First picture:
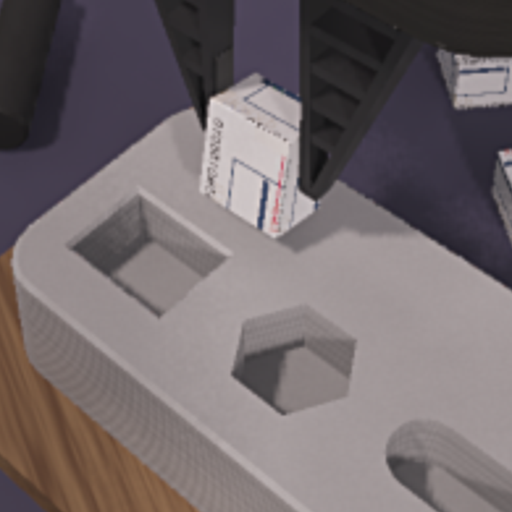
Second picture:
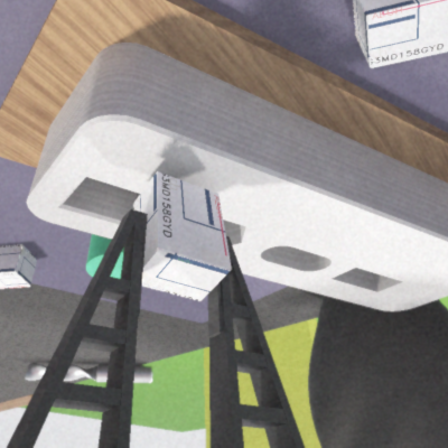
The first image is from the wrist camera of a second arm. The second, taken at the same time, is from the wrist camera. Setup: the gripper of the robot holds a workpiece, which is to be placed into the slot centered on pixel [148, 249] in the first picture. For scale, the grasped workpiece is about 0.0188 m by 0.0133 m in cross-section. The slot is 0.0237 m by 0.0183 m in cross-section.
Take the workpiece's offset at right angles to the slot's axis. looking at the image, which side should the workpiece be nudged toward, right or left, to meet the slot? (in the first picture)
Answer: left

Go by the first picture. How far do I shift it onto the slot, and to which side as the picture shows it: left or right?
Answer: 21 mm to the left

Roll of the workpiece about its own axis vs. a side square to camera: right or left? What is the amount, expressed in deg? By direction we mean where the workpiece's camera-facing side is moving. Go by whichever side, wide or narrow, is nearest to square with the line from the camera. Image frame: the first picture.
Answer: 34 degrees left

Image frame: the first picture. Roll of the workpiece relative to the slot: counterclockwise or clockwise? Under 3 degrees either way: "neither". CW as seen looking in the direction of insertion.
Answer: neither

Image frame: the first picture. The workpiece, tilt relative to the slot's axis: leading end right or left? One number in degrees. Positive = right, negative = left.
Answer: -7

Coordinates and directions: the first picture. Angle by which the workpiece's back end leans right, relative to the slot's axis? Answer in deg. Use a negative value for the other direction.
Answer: 7

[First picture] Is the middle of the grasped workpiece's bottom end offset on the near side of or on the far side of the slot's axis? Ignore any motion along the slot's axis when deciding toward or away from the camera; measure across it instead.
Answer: far side

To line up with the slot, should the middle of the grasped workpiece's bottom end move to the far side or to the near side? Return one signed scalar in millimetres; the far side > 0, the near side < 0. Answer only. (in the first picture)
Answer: -7

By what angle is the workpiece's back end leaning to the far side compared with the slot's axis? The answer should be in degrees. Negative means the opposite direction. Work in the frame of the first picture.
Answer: 10

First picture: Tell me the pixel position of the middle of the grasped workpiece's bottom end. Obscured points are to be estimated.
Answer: [259, 200]

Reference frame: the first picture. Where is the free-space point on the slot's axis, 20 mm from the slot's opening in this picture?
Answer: [144, 177]

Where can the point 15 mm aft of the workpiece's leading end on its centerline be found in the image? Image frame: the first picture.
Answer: [267, 136]

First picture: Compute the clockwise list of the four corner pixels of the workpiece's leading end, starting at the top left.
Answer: [199, 192], [243, 164], [318, 208], [275, 239]

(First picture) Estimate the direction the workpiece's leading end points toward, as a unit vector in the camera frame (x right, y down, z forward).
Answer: [-0.09, 0.90, 0.44]

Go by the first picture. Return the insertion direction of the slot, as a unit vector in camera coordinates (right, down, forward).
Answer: [0.02, 0.80, 0.60]

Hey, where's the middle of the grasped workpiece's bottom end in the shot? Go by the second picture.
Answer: [176, 197]

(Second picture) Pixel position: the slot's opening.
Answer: [111, 204]

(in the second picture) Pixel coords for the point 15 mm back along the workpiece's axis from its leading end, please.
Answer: [179, 248]

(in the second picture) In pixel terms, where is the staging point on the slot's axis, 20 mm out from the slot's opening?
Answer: [100, 277]

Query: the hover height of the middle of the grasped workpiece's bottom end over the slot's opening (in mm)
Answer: 4

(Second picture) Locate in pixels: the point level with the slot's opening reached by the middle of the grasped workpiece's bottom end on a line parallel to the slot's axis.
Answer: [176, 183]

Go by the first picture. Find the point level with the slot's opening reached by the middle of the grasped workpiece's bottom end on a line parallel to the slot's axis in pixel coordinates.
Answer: [258, 215]
